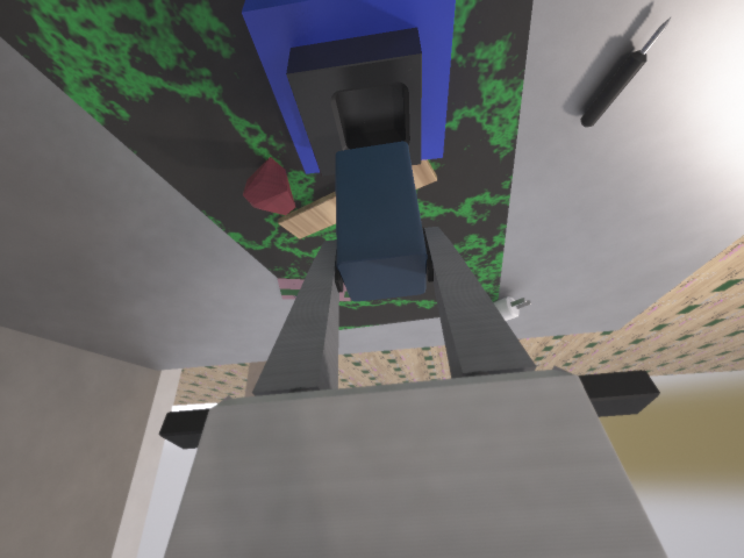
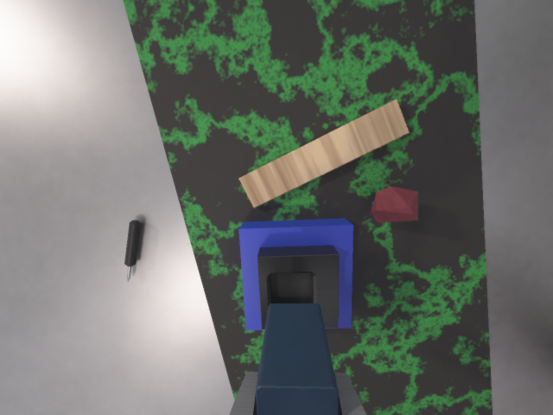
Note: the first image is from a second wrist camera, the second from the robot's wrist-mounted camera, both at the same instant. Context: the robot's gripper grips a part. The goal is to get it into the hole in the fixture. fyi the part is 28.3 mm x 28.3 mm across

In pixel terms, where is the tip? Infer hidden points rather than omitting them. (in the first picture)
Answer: (374, 174)
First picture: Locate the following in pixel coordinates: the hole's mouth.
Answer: (372, 122)
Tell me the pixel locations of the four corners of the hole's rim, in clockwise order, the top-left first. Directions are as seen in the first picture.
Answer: (333, 95), (403, 85), (406, 145), (347, 153)
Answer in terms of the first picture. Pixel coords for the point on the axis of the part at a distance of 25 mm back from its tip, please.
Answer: (379, 221)
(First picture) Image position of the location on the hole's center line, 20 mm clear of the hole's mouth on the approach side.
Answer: (374, 153)
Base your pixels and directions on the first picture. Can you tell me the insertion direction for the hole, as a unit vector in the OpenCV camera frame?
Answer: [-0.02, -0.89, 0.46]
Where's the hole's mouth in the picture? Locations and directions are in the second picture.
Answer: (292, 295)
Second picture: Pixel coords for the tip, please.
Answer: (294, 326)
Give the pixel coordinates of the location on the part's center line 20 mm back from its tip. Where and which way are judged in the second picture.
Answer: (295, 353)
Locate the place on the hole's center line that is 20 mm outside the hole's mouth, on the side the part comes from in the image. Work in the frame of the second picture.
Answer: (293, 312)
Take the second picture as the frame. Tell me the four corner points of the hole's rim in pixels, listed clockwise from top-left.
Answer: (269, 275), (313, 274), (314, 314), (271, 315)
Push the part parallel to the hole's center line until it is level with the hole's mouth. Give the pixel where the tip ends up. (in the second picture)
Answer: (291, 295)
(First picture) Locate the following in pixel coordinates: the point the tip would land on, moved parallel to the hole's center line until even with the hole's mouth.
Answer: (372, 122)
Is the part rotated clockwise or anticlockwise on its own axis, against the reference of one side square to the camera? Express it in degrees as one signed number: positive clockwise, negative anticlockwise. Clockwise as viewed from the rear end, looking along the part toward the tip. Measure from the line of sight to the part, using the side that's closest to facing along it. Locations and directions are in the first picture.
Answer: -2.6
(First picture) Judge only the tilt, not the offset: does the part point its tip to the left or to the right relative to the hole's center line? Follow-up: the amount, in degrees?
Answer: 2.2 degrees left
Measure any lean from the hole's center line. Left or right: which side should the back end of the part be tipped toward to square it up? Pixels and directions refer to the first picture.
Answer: Left
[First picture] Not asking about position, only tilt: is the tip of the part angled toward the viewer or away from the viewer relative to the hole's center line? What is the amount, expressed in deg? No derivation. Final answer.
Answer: 0.9 degrees away
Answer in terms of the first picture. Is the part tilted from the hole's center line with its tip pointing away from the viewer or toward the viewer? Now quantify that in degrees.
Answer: 0.9 degrees away
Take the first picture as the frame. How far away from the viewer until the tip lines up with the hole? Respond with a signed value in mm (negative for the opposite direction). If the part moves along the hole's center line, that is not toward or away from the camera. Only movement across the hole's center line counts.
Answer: 0.3
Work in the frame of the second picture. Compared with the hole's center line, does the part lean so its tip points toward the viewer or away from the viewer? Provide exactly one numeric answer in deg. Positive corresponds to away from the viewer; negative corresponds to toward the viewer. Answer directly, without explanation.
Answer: -0.6
